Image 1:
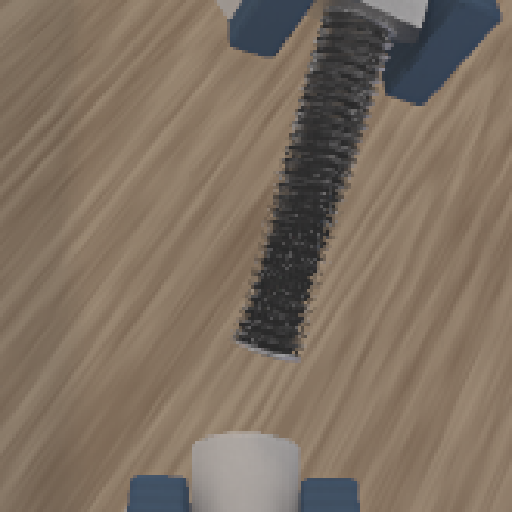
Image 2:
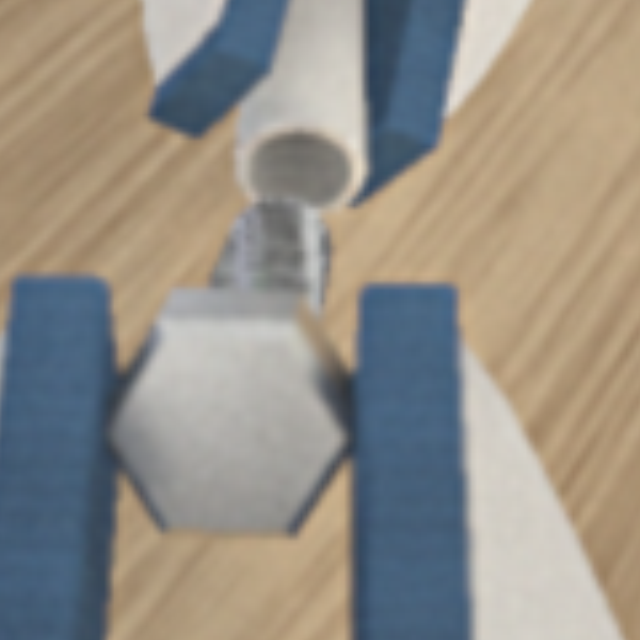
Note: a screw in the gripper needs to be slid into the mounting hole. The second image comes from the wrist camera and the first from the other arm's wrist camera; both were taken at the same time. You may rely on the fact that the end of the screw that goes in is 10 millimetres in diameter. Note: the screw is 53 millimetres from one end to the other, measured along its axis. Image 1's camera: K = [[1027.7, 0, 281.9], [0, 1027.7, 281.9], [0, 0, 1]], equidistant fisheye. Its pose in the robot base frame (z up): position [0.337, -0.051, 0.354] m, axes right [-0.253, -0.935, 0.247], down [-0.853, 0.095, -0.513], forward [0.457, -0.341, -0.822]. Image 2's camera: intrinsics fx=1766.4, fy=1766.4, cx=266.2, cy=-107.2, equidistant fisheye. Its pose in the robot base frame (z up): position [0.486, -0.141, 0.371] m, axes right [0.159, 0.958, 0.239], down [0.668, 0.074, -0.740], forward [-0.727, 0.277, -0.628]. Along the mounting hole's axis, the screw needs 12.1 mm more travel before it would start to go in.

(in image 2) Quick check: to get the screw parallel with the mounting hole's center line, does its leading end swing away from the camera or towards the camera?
Towards
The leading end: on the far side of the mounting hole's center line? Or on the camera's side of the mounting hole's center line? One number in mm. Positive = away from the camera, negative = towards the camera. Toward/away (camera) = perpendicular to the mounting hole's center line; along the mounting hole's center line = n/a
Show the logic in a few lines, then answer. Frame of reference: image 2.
Image 2: leading end at (280, 244), mounting hole at (299, 172)
Image 1: leading end at (263, 352), mounting hole at (246, 446)
Let g be the gap along the axis, d the offset away from image 2's camera, and s the offset to the right in image 2
s ≈ -1.6 mm
In image 2 it looks 6.9 mm out along the axis: 0.65 g + 0.76 d + 0.01 s = 6.9
In image 1 it looks 11.9 mm out along the axis: 0.97 g - 0.23 d + 0.11 s = 11.9
Solving: g = 12.1 mm, d = -1.3 mm
=> -1.3
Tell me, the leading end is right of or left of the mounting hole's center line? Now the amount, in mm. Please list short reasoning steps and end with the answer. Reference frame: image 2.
Leading end at (280, 244), mounting hole at (299, 172)
Gap along the axis ≈ 12.1 mm
Pushed straight in, it lands at (284, 162)
Its miss has a component of 15.5 px left
Scale that way ≈ 9.98 px/mm
Offset = 15.5 / 9.98 = 1.6 mm
=> 1.6 mm left
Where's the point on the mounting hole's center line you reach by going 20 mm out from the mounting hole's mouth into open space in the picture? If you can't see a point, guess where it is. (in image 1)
(249, 295)
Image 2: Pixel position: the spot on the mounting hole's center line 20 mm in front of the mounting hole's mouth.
(294, 313)
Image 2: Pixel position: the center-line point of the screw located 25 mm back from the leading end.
(259, 319)
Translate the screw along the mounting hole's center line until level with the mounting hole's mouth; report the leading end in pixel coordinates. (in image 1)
(262, 445)
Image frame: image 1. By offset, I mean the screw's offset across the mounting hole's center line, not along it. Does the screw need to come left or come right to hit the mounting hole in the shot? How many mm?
Left, 1.9 mm
